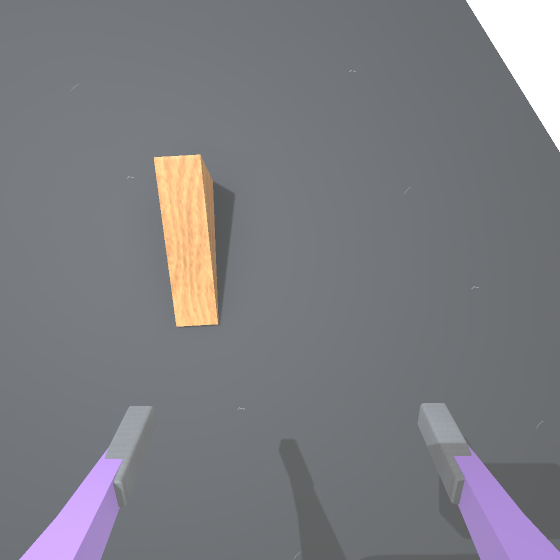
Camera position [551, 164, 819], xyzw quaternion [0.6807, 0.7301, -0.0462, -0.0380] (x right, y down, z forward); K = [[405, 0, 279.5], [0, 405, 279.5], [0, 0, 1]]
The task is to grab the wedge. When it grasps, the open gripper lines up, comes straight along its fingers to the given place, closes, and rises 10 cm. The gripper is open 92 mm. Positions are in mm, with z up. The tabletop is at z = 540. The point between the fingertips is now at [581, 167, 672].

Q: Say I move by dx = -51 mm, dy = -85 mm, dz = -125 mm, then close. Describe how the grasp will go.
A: It's held firmly, and lifts cleanly.

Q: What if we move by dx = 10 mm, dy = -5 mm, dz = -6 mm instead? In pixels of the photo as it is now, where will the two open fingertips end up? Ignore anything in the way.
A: [144, 440] and [398, 438]

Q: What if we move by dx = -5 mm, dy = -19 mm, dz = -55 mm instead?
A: [153, 379] and [342, 377]

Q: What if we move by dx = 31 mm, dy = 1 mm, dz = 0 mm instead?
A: [149, 510] and [419, 508]

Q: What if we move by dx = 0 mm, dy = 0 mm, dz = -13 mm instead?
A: [166, 409] and [406, 406]

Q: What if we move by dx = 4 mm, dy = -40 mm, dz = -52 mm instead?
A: [105, 395] and [298, 393]

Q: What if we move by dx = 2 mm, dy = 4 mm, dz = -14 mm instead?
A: [176, 416] and [417, 413]

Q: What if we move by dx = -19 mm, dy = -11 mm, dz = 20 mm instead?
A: [107, 363] and [406, 360]
